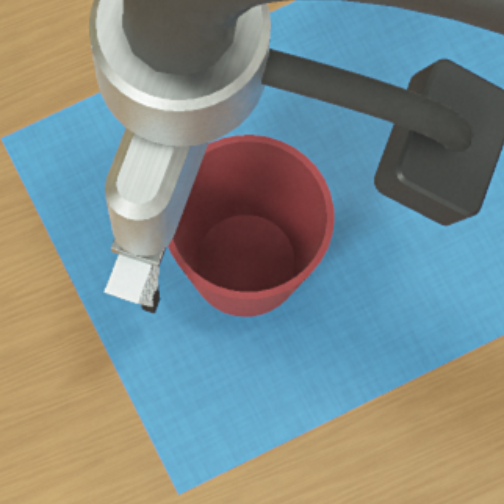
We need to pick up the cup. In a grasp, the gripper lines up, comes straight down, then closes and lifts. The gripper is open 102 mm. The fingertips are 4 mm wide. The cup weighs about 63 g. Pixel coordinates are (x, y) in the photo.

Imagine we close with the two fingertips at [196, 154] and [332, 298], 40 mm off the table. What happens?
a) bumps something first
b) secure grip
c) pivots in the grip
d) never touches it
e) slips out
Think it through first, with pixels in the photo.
Way in: clear.
The fingers overlap it by 39 mm from their tips.
Width at the pads: 78 mm
Once gripped, the pads press on it about 15° from head-on.
Weight: about 63 g
Center of mass: [246, 242], 12 mm horizontally from the middle of where it's gripped
The pads can hold that.
Answer: b
